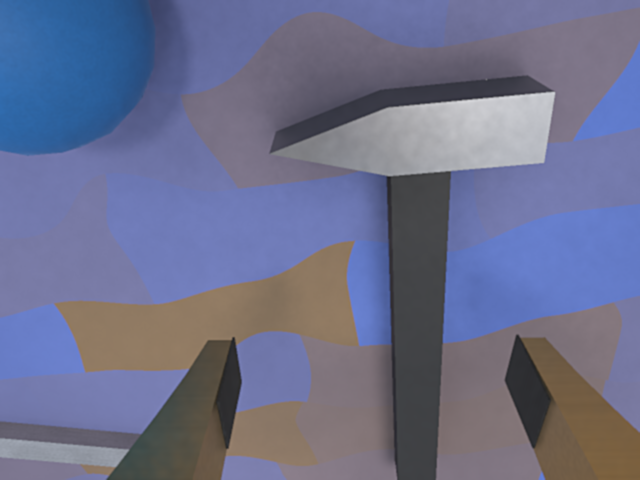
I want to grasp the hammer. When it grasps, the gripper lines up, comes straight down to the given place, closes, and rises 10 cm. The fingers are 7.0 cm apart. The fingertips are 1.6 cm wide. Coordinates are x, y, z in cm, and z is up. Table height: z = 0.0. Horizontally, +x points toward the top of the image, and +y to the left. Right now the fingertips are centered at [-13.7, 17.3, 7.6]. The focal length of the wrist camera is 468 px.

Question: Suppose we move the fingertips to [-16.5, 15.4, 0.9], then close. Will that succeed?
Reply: Yes.

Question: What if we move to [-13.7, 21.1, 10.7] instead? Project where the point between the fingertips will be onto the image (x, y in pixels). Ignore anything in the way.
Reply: [200, 468]

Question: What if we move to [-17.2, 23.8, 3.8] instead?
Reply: [182, 348]
